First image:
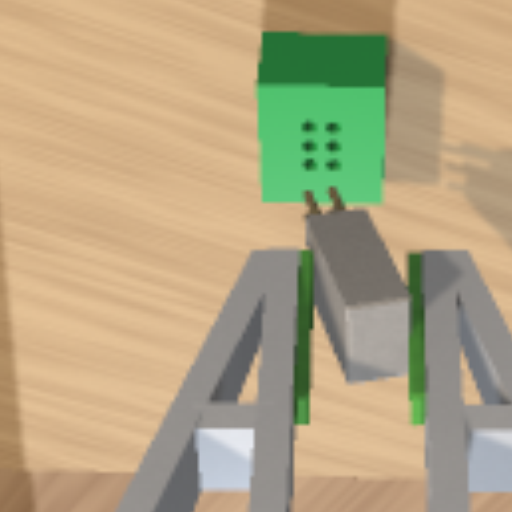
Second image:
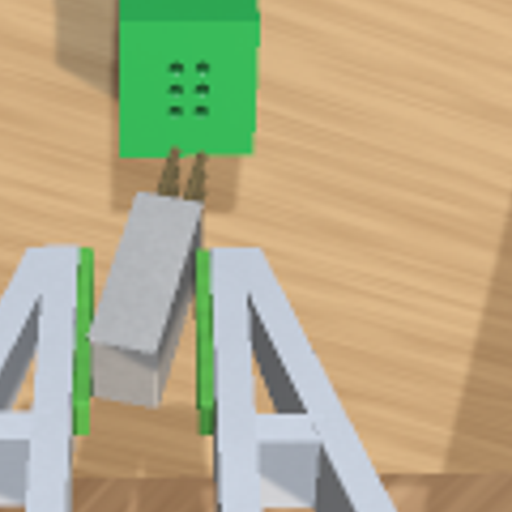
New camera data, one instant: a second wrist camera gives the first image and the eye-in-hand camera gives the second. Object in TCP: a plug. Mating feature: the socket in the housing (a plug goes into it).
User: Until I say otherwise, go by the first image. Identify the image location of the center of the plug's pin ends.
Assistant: (320, 214)

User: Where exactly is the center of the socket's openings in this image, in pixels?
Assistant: (321, 146)

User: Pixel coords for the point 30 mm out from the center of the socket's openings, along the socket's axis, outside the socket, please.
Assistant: (308, 342)

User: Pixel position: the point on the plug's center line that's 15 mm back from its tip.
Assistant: (355, 290)

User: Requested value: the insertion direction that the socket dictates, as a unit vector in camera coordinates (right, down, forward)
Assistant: [0.03, -0.70, 0.72]

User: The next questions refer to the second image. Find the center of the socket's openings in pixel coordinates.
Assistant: (188, 91)

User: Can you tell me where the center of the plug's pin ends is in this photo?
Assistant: (188, 171)

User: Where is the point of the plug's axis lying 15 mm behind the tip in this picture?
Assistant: (149, 293)

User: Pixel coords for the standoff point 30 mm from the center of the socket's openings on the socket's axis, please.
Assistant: (201, 291)

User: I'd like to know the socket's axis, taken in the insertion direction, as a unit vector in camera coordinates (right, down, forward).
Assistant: [-0.02, -0.67, 0.74]

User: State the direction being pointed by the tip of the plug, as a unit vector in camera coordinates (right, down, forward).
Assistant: [0.25, -0.77, 0.58]

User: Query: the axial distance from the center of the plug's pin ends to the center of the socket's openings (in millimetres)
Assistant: 12.0

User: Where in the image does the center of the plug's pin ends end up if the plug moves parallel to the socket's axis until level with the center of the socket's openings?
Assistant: (184, 97)

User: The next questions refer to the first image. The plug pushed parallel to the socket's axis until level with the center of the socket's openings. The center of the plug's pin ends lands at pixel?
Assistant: (325, 141)

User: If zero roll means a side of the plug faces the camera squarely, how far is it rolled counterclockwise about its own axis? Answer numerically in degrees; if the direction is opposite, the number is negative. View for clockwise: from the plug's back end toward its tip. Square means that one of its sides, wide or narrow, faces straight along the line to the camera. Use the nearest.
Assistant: -20

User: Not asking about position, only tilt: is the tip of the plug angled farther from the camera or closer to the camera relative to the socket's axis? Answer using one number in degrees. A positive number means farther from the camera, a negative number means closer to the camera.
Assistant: 12

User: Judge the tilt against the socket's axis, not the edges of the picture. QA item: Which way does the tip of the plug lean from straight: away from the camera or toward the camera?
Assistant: The tip leans 12° away from the camera.

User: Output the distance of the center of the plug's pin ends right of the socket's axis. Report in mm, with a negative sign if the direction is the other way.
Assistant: 0.4

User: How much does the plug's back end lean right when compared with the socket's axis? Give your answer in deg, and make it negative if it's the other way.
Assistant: 15

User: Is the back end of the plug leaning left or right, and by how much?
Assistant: Right, 15°

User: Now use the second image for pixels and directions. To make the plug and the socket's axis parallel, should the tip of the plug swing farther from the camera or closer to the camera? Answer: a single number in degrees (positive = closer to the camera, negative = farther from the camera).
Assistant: -10

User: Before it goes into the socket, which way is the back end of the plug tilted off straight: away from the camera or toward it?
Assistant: The back end is tilted 10° away from the camera.

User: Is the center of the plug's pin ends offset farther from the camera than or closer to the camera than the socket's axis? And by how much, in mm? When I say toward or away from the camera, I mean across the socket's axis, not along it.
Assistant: 0.7 mm farther
